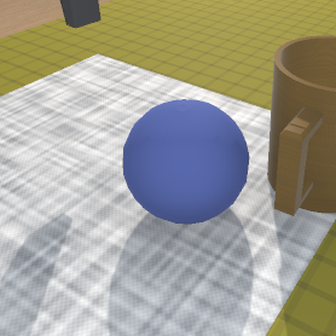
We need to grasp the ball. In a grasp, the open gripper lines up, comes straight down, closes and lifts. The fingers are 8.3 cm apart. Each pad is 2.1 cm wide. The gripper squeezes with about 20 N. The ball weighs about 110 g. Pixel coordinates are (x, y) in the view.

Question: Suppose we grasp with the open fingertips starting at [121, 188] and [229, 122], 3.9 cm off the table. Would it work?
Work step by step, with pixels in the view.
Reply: Way in: clear.
The fingers overlap it by 3.1 cm from their tips.
Width at the pads: 6.9 cm
Once gripped, the pads press on it about 10° from head-on.
Weight: about 110 g
Center of mass: [187, 161], 0.6 cm horizontally from the middle of where it's gripped
The pads can hold that.
Answer: Yes.
